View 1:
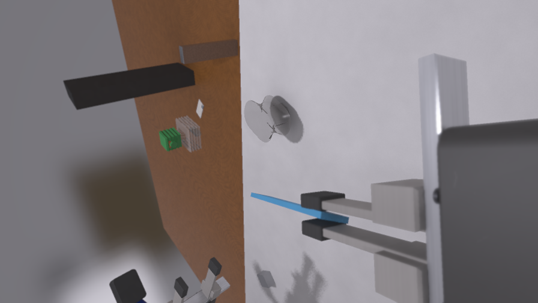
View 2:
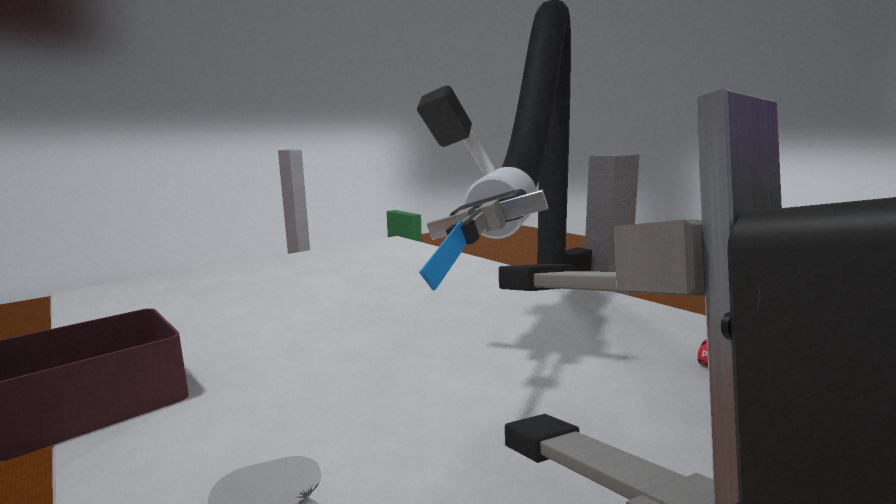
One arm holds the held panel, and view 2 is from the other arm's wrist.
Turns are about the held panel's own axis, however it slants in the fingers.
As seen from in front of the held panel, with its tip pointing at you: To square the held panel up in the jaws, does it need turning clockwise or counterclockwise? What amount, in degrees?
16 deg clockwise
